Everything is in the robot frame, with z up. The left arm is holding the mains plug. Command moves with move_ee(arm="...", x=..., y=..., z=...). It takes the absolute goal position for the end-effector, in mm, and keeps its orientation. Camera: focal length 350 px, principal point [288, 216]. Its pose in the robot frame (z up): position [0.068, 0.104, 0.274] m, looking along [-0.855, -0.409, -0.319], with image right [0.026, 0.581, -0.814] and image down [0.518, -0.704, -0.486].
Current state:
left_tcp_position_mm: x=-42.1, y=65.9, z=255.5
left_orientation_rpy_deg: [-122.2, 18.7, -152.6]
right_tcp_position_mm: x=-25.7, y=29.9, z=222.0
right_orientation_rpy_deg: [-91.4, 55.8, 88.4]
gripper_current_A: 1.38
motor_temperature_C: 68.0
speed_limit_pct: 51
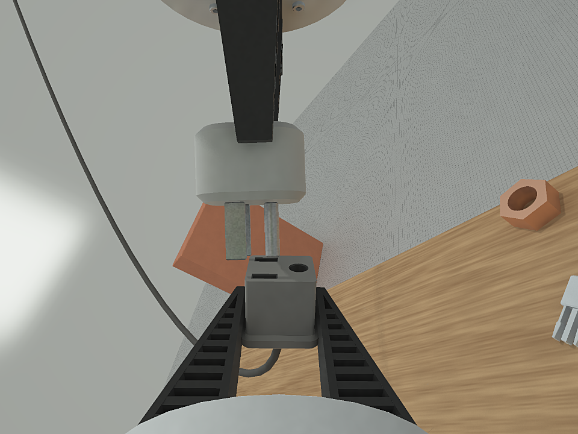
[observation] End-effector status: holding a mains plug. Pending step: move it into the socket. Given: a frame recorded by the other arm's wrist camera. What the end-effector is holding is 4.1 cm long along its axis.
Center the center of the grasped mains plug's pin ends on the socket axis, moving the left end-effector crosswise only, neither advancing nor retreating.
move_ee(arm="left", x=-41.8, y=70.8, z=248.4)
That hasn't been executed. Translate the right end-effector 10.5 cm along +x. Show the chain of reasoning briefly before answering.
Now at x=-25.7, y=29.9, z=222.0
Move by x=105.0, y=0.0, z=0.0
x: -25.7 + 105.0 = 79.3
y: 29.9 + 0.0 = 29.9
z: 222.0 + 0.0 = 222.0
So: move_ee(arm="right", x=79.3, y=29.9, z=222.0)
